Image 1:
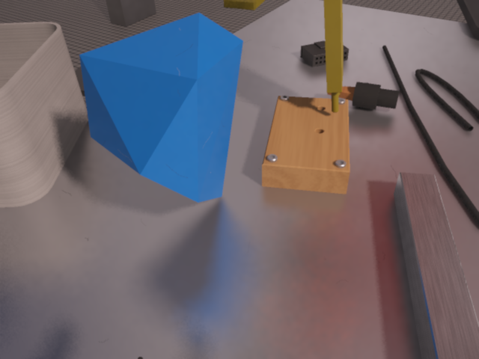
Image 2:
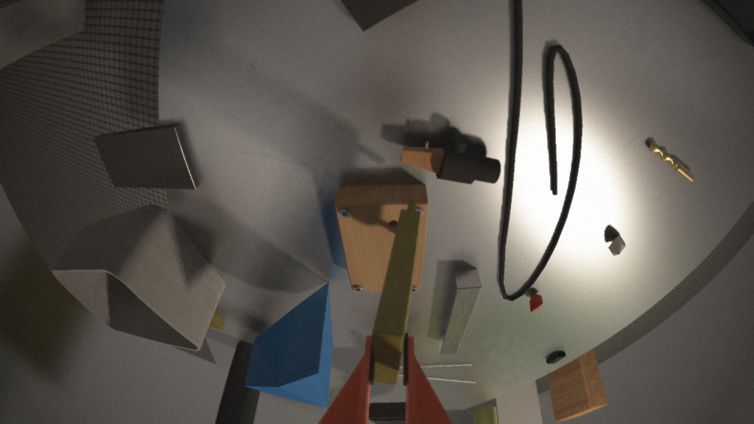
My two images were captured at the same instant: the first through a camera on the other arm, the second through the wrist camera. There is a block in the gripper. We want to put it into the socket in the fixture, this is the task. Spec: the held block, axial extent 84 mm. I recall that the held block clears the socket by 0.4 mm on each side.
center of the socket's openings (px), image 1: (320, 118)
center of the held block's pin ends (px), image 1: (336, 103)
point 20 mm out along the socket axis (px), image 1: (323, 92)
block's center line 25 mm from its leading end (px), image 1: (335, 68)
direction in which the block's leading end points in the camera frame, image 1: [0.15, 0.84, 0.52]
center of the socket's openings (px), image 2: (394, 241)
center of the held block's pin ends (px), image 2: (411, 224)
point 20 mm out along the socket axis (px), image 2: (393, 267)
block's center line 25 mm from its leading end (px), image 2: (406, 254)
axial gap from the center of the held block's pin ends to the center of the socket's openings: 3 mm
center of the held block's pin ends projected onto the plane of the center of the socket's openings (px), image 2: (411, 220)
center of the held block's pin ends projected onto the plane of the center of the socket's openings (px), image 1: (335, 107)
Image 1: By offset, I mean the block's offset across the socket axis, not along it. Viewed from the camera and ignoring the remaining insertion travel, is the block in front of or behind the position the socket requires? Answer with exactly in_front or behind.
behind
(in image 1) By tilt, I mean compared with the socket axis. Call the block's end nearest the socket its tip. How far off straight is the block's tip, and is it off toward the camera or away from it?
6°, toward the camera
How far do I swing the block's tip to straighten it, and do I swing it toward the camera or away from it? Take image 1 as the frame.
6°, away from the camera
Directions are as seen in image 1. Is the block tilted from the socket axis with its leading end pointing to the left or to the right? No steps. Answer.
right
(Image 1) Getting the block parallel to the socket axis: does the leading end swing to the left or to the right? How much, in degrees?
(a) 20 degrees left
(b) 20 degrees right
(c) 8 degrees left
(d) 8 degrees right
c
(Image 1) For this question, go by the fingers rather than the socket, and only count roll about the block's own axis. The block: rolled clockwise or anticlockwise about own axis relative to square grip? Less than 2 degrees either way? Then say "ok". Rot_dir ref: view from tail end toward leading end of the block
ok
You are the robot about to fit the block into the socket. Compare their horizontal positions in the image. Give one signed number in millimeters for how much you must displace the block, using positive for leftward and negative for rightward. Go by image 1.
+9 mm
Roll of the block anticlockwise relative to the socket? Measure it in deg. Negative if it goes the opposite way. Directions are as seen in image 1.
-2
